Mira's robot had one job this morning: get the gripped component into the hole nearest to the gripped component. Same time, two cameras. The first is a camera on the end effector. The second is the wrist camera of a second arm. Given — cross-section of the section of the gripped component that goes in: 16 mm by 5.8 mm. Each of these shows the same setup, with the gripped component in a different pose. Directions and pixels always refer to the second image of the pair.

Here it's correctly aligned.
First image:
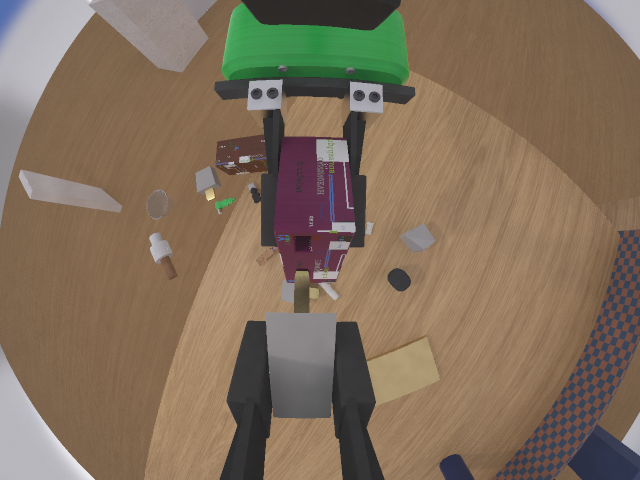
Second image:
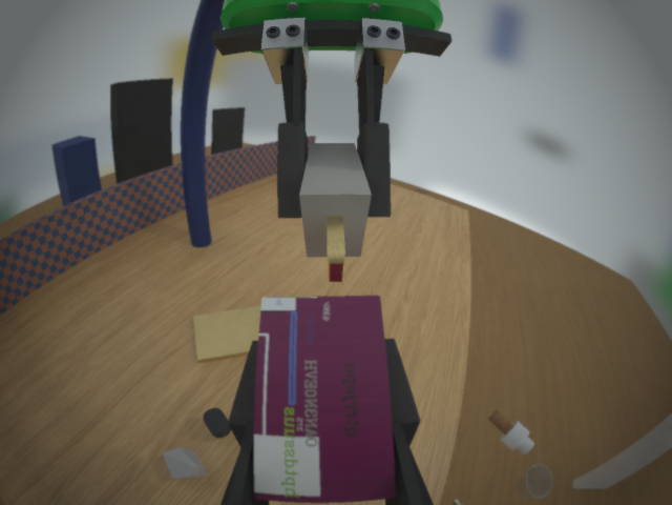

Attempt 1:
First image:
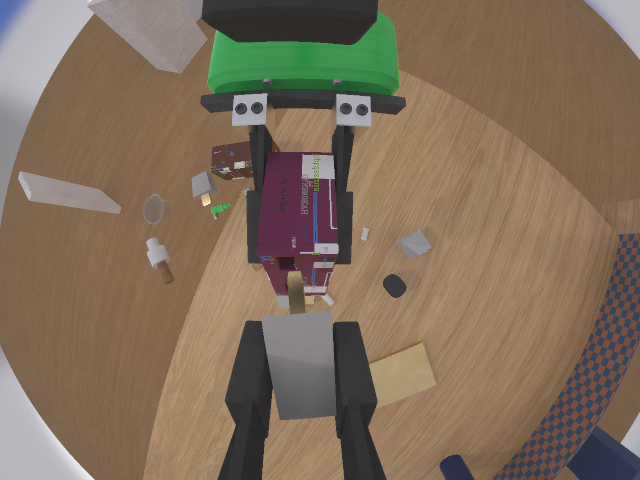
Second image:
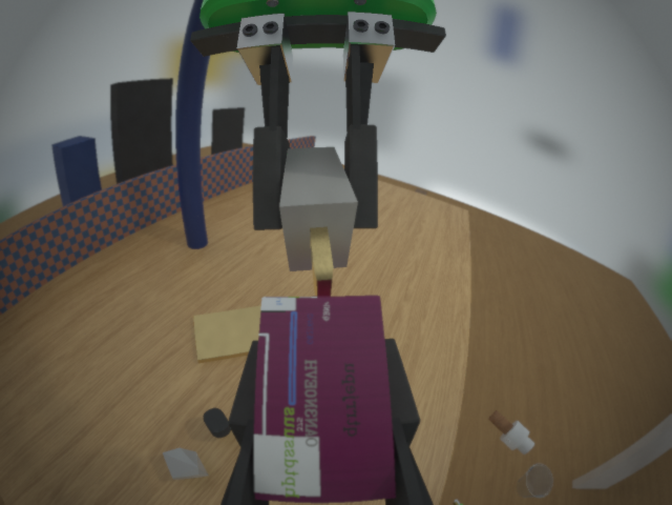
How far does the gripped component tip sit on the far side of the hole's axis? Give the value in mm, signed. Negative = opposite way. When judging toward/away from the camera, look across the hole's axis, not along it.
-3.7

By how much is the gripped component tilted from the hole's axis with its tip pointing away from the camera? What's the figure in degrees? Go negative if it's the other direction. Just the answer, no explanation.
-0.6
